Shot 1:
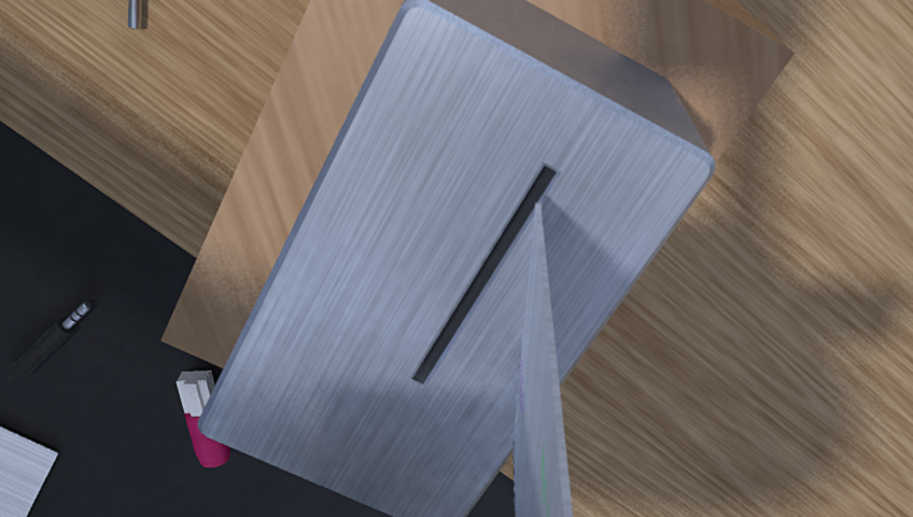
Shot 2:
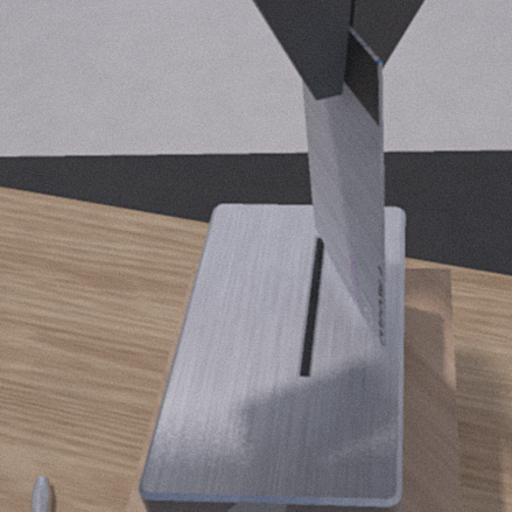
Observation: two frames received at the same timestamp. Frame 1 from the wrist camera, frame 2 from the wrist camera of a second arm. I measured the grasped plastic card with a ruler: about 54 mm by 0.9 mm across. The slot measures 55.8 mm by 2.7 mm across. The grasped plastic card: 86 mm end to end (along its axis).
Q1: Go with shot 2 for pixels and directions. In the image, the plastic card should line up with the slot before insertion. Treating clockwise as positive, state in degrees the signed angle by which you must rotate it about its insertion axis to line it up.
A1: +25°
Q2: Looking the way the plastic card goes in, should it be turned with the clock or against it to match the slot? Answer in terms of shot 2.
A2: With it
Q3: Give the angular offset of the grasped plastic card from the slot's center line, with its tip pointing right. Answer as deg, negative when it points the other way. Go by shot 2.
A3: 0
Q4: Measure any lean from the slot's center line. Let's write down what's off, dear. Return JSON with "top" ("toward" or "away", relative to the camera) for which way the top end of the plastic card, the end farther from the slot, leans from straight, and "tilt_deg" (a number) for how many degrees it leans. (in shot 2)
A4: {"top": "away", "tilt_deg": 2}
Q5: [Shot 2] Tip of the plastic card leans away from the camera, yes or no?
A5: No
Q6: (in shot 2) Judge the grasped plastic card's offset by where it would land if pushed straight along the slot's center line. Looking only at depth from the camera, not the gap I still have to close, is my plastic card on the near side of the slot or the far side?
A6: It's on the near side.
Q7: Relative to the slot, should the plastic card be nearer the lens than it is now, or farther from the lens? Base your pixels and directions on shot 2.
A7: Farther
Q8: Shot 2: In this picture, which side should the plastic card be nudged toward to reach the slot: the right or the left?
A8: It should be nudged toward the left.
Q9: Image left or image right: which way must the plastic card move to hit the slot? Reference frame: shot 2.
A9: Image left
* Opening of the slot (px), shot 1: (479, 283)
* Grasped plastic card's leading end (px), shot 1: (525, 331)
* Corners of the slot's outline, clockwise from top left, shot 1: (544, 166), (557, 173), (422, 386), (411, 381)
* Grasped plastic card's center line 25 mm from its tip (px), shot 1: (529, 407)
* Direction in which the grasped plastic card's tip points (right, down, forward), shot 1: [0.04, -0.44, 0.90]
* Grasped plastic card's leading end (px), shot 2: (347, 282)
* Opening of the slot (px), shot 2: (313, 299)
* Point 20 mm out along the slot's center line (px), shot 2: (308, 252)
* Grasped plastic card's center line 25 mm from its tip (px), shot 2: (344, 216)
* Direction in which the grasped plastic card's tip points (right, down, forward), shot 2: [0.02, 0.75, 0.67]
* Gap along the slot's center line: 0.0087 m
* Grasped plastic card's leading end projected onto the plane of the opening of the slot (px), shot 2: (348, 302)
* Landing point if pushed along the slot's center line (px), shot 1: (524, 308)
